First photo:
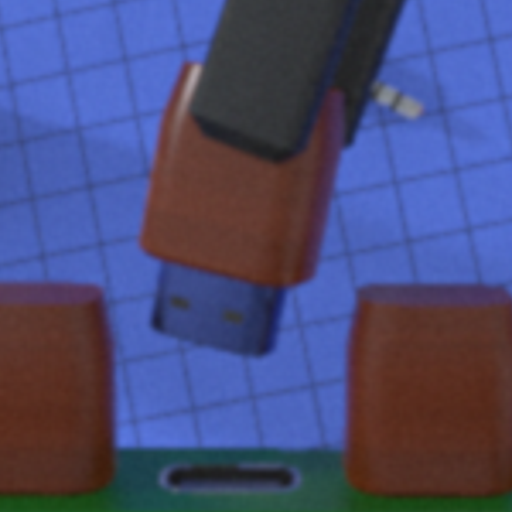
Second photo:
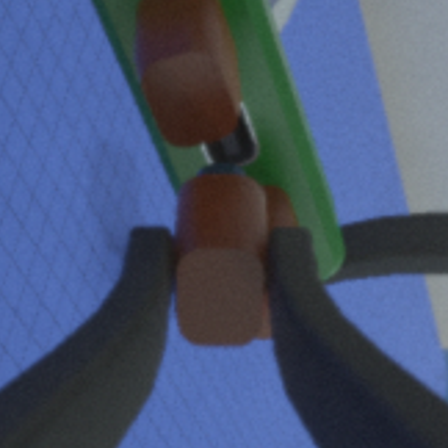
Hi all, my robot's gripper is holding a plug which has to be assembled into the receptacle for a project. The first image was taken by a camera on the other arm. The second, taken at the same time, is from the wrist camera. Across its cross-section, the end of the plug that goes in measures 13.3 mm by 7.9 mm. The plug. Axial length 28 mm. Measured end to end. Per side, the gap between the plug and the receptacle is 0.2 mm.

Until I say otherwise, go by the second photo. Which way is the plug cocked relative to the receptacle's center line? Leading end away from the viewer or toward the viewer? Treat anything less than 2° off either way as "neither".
Away
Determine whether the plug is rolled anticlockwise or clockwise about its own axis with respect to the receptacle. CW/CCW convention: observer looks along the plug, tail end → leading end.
Clockwise
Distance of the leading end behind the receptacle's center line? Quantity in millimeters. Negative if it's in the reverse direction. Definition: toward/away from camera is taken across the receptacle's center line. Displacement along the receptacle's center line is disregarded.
+2.4
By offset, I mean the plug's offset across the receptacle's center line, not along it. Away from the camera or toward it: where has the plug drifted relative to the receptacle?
Away from it
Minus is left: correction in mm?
1.7 mm
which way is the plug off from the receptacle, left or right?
left
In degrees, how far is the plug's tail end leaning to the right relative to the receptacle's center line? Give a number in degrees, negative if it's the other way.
-2
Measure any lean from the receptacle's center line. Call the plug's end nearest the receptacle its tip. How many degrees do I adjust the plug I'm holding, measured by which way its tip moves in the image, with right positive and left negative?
-2°
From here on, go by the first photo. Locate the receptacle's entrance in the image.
(230, 477)
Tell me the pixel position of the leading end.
(212, 339)
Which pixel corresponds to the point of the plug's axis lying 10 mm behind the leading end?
(230, 247)
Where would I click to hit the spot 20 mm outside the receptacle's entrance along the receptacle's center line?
(230, 293)
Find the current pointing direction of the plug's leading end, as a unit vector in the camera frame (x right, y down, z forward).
[-0.19, 0.96, 0.20]
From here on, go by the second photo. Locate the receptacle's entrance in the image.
(225, 133)
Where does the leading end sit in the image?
(221, 200)
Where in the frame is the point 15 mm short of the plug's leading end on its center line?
(220, 249)
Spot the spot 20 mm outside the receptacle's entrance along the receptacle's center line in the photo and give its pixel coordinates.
(232, 209)
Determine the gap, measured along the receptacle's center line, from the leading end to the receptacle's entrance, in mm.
14.6
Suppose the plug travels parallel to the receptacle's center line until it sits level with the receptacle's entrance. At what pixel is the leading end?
(216, 146)
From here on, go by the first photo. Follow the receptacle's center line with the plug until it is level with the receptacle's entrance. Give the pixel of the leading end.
(212, 471)
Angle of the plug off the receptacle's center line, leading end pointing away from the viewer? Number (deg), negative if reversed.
0
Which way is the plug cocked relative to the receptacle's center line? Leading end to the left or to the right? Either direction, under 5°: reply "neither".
Left
